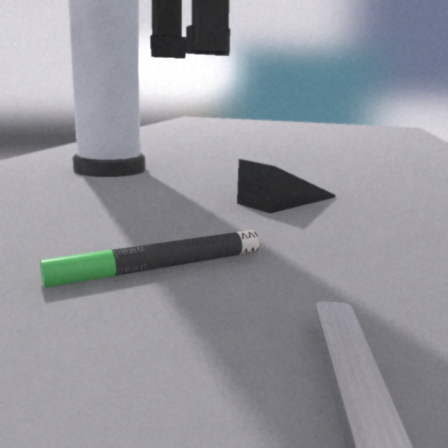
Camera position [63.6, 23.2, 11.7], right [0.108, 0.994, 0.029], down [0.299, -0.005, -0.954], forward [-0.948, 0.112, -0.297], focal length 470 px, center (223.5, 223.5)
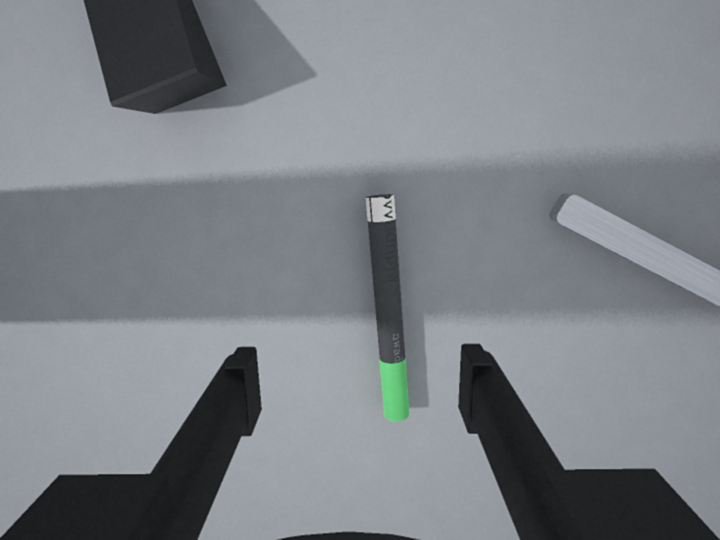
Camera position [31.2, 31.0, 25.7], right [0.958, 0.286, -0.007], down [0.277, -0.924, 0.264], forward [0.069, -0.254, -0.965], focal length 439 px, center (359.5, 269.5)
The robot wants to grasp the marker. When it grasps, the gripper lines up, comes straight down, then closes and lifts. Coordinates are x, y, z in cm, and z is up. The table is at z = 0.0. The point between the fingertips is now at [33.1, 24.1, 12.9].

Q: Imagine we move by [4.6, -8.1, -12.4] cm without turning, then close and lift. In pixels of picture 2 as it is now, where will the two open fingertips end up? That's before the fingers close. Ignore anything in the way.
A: [343, 408] and [442, 407]

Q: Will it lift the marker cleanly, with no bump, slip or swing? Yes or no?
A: Yes

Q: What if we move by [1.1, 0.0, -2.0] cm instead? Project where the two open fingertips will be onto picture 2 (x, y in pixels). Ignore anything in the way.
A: [300, 359] and [475, 357]

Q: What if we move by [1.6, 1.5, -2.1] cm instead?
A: [325, 326] and [503, 323]

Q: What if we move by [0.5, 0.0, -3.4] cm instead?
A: [290, 339] and [452, 337]

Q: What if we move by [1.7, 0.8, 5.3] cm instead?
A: [291, 495] and [606, 492]

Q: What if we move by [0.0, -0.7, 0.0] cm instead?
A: [255, 396] and [452, 394]

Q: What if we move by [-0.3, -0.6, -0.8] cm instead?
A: [253, 379] and [441, 377]

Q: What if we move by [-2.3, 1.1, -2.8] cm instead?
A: [224, 301] and [396, 298]
